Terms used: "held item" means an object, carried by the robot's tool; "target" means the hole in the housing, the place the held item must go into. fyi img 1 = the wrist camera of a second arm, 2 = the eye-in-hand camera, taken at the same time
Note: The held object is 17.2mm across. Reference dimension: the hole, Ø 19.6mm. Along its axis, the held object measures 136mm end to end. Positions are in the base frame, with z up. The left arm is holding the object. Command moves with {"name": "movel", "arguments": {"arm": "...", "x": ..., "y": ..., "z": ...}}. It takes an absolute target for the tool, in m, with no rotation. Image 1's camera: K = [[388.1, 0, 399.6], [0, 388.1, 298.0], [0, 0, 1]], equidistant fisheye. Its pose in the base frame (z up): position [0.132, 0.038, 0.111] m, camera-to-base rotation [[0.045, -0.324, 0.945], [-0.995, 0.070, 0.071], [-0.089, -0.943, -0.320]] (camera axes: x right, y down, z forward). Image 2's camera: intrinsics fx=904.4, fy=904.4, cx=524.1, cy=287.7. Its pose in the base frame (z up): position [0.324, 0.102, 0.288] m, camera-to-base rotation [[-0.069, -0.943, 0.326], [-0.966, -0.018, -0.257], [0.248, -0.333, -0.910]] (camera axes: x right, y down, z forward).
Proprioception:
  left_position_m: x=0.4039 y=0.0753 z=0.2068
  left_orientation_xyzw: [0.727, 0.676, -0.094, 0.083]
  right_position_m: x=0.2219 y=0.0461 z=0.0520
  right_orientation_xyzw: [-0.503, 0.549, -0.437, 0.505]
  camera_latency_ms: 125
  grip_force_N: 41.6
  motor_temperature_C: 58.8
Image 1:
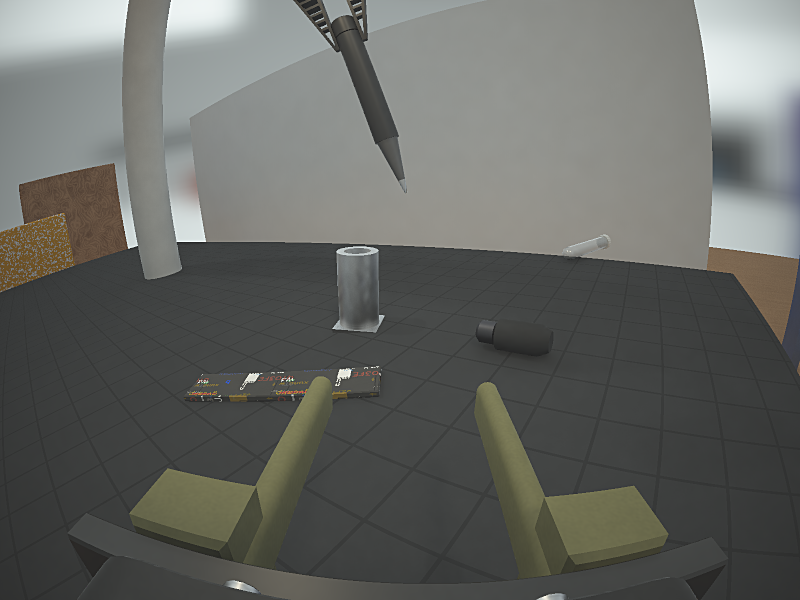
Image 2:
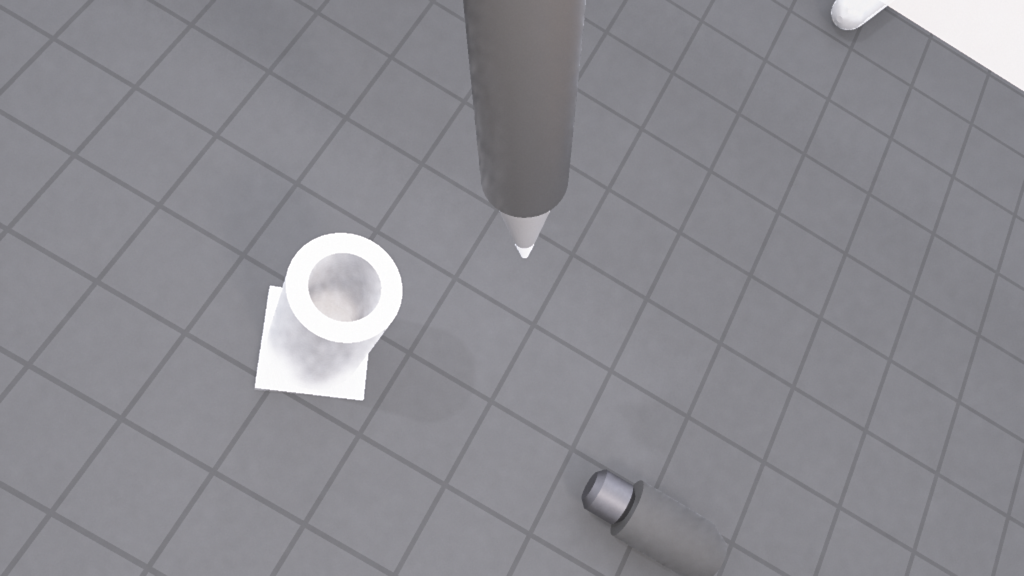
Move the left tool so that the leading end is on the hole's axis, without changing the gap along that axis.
{"name": "movel", "arguments": {"arm": "left", "x": 0.4084, "y": 0.1103, "z": 0.2102}}
